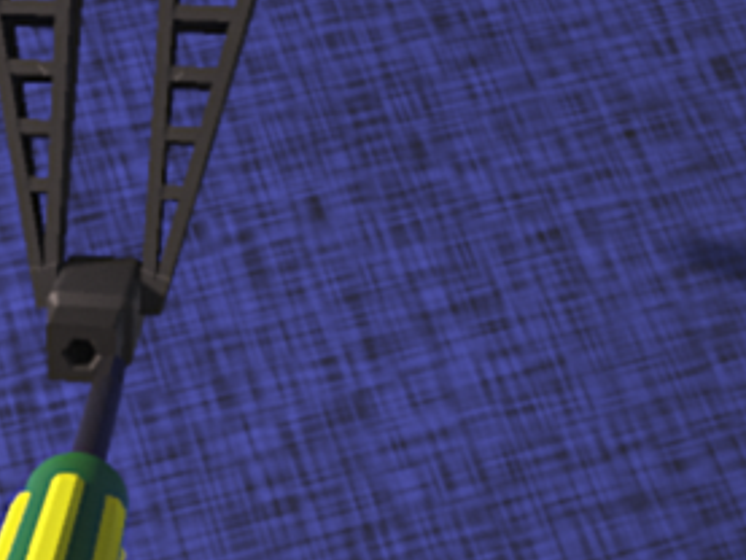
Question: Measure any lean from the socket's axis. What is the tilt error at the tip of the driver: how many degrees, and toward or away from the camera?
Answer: 10° away from the camera
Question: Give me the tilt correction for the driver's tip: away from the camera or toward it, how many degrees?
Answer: Toward the camera, 10°
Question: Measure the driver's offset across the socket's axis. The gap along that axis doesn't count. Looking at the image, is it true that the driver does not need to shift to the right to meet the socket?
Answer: Yes
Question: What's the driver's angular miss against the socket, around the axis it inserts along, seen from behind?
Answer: 24 degrees counterclockwise
